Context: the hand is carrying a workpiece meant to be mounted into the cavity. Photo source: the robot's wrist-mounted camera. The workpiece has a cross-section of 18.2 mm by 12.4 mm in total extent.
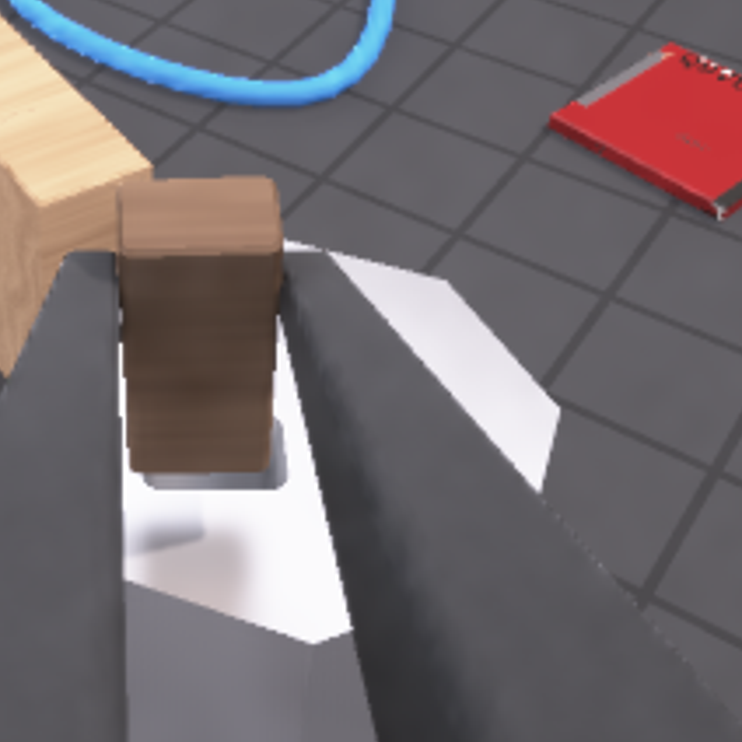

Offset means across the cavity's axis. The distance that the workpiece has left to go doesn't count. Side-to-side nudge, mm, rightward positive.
2.2 mm

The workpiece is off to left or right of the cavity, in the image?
Left

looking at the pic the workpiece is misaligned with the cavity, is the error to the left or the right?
to the left

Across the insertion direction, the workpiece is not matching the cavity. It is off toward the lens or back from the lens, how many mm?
Toward the lens, 8.2 mm.

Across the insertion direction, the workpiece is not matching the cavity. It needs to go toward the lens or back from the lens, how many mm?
Back from the lens, 8.2 mm.

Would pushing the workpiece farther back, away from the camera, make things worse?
No

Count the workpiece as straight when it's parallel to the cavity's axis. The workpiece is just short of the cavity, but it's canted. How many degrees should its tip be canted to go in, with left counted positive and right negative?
+2°

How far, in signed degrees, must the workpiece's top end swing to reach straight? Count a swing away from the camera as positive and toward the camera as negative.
+4°

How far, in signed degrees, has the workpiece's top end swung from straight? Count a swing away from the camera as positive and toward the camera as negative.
-4°
